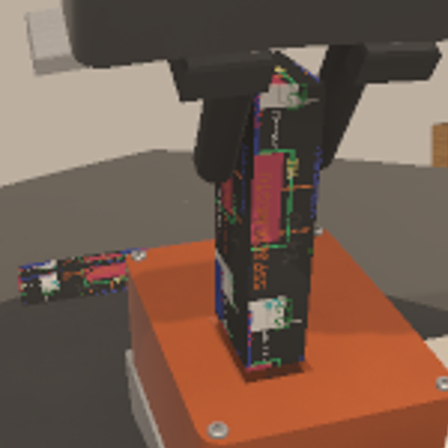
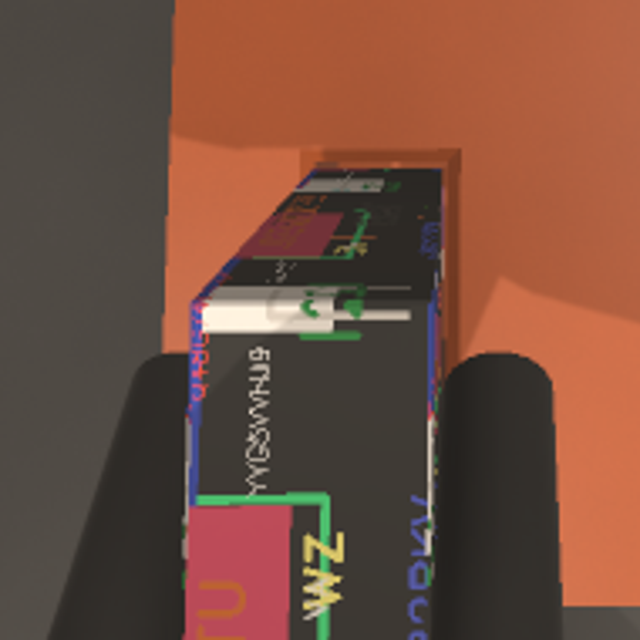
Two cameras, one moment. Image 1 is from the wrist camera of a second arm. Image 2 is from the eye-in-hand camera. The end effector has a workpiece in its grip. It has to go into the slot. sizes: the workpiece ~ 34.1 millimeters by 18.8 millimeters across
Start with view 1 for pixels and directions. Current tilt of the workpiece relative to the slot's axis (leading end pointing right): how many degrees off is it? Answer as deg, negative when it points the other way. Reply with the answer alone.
-0.1
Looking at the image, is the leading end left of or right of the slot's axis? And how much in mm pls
0 mm
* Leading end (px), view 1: [257, 336]
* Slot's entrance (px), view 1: [257, 342]
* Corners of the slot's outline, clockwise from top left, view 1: [213, 319], [268, 310], [305, 368], [246, 379]
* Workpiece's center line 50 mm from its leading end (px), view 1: [263, 196]
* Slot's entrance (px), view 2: [379, 286]
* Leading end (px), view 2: [377, 289]
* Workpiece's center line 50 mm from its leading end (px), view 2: [349, 388]
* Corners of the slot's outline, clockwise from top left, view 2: [313, 163], [447, 162], [445, 411], [308, 412]
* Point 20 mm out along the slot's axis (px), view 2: [370, 317]
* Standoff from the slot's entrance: 2 mm
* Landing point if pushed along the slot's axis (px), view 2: [378, 286]
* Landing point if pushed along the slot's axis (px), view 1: [257, 342]
